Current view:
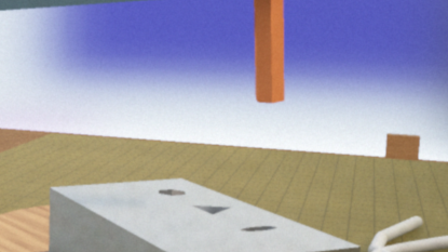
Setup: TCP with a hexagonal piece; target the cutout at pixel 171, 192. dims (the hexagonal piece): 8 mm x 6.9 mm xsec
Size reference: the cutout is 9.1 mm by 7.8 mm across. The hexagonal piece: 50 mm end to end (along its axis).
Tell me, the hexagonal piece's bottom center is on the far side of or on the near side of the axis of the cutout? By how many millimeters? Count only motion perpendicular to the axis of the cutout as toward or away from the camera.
16.4 mm to the near side
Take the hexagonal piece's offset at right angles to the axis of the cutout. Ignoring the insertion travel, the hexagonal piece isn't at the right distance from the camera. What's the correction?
Move it farther from the camera.
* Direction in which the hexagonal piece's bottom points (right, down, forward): [0.08, 0.96, 0.27]
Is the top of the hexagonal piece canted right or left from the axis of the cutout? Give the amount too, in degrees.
4° left
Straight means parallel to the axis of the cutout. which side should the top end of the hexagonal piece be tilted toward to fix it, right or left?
right
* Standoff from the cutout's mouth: 30.4 mm
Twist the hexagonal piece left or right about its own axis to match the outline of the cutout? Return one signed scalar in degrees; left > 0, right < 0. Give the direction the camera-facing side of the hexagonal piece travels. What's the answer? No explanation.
2
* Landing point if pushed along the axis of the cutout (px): (263, 210)
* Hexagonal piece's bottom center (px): (269, 99)
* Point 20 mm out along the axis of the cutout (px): (174, 125)
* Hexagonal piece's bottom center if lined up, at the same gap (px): (175, 90)
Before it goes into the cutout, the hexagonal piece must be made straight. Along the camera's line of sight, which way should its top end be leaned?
Away from the camera
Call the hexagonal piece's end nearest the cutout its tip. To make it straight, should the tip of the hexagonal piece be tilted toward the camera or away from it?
The tip should be tilted 9° toward the camera.
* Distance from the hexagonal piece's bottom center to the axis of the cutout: 30.5 mm
